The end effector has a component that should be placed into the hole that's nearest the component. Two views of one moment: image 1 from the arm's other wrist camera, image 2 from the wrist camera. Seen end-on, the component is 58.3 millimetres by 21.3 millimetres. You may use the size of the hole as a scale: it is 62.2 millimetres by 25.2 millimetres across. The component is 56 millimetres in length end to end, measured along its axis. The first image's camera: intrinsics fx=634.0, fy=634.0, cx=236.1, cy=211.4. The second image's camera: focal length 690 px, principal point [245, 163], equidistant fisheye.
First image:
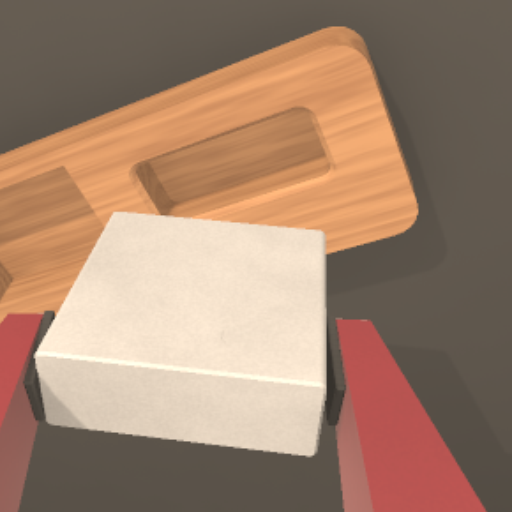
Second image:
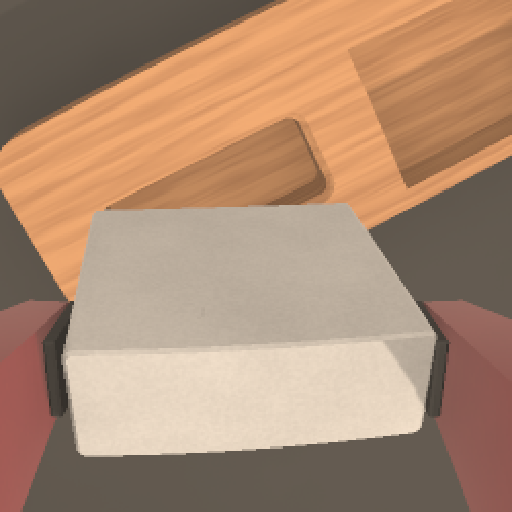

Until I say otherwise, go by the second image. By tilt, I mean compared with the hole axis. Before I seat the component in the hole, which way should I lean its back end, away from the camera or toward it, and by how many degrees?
Toward the camera, by 4 degrees.
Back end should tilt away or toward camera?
toward
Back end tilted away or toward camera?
away
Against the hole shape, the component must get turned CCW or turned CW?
CCW
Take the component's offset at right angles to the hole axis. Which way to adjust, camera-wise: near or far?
Far.
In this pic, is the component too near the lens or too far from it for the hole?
Too near
